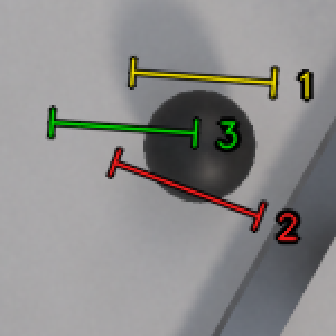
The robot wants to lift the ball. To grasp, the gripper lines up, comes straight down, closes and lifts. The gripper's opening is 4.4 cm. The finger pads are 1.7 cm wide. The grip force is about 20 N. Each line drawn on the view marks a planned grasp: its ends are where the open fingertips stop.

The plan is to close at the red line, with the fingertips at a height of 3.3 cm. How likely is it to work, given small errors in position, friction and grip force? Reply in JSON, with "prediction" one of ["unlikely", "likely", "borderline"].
{"prediction": "unlikely"}
